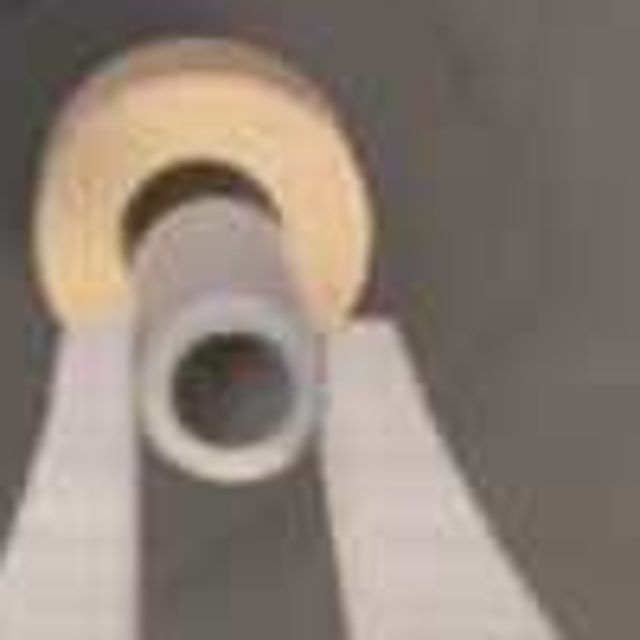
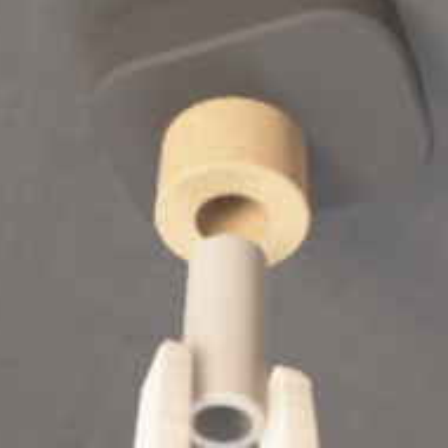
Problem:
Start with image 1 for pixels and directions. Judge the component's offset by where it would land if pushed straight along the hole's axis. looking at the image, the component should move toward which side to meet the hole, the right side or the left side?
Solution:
the left side

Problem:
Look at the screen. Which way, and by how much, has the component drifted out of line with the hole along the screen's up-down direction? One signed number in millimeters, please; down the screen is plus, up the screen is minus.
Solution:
+0.7 mm

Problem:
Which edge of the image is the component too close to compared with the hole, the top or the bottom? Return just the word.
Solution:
bottom

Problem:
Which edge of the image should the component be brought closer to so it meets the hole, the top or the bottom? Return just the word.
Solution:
top
